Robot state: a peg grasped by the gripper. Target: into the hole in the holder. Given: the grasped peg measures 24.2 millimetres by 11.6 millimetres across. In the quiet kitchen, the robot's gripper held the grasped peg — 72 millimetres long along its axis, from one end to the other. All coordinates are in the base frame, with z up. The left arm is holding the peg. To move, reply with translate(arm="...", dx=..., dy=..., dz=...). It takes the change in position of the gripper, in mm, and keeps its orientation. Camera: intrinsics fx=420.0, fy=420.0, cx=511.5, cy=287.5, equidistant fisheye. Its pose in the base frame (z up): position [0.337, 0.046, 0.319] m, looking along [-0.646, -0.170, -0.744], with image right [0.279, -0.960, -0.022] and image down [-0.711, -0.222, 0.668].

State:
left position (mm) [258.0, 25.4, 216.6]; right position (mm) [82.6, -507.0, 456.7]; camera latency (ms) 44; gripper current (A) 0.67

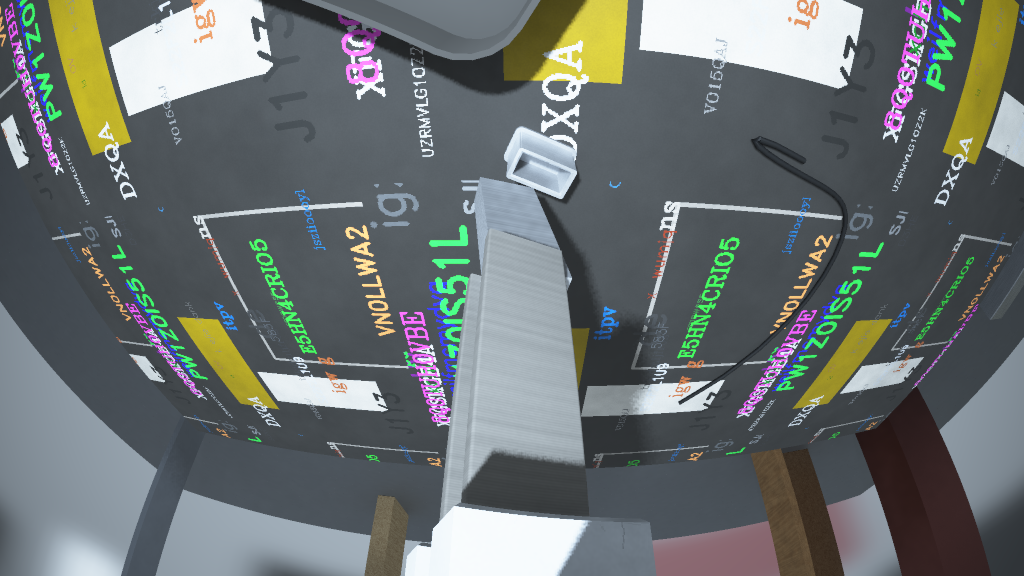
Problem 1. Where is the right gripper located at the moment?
[82.6, -507.0, 456.7]
